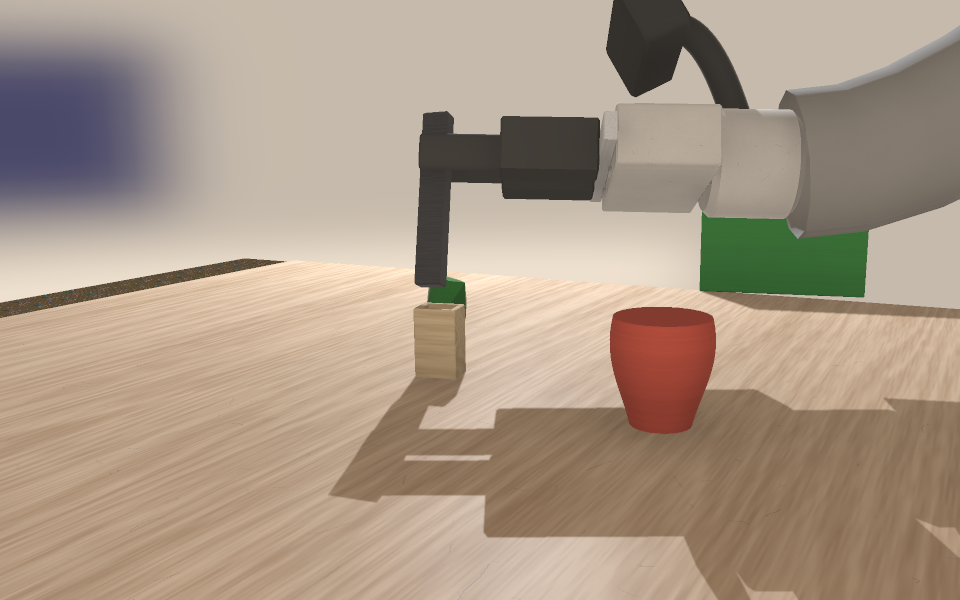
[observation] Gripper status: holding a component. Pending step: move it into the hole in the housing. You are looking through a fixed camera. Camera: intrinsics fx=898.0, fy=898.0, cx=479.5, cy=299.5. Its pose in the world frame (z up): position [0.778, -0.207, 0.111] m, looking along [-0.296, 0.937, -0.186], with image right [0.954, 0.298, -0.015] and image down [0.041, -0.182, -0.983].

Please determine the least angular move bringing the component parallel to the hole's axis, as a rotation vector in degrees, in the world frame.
[20, 3, 0]
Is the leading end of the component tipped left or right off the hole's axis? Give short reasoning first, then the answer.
Leading end at (430, 286)
50 mm back along its center line: (435, 182)
If it were straight, that would be at (427, 178)
The difference has a component of 7.7 px right
At about 2.15 px/mm, that's 7.7 / 2.15 = 3.6 mm
Its tail end leans asin(3.6 / 50) = 4° that way, so its leading end points left
Answer: Left
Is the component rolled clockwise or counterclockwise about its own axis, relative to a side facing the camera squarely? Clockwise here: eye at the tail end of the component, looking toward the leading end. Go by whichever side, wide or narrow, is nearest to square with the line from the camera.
Clockwise
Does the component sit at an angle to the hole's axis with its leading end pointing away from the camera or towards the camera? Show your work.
If it were straight, the component would be seen about 80° from end-on
It's seen about 100° from end-on
Its tail end leans 100 - 80 = 20° away from the camera, so its leading end points towards the camera
Answer: Towards
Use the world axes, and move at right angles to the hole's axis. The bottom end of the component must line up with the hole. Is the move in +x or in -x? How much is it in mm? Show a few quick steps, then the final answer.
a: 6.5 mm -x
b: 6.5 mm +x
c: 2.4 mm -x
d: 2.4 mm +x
Move right ≈ 3.9 mm, along [0.94, 0.35, 0.00]
Move away from the camera ≈ -8.1 mm, along [-0.35, 0.94, 0.00]
x: 3.9 × 0.94 + -8.1 × -0.35 = 6.5 mm
Answer: b
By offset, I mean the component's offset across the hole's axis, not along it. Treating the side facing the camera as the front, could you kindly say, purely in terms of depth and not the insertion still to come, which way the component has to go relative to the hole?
Toward the front
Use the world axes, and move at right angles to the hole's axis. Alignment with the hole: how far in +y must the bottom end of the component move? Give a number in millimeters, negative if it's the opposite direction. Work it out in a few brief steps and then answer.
Move right ≈ 3.9 mm, along [0.94, 0.35, 0.00]
Move away from the camera ≈ -8.1 mm, along [-0.35, 0.94, 0.00]
y: 3.9 × 0.35 + -8.1 × 0.94 = -6.2 mm
Answer: -6.2
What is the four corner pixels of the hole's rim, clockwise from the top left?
(420, 307), (428, 303), (457, 304), (450, 309)
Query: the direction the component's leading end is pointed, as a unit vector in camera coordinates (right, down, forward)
[-0.04, 0.99, -0.16]
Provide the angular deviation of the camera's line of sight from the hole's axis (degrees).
79 degrees
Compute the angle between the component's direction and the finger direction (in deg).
90 degrees
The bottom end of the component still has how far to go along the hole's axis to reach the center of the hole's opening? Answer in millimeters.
8.2 mm
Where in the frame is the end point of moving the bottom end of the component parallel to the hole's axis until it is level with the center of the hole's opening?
(430, 303)
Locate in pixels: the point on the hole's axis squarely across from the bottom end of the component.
(438, 288)
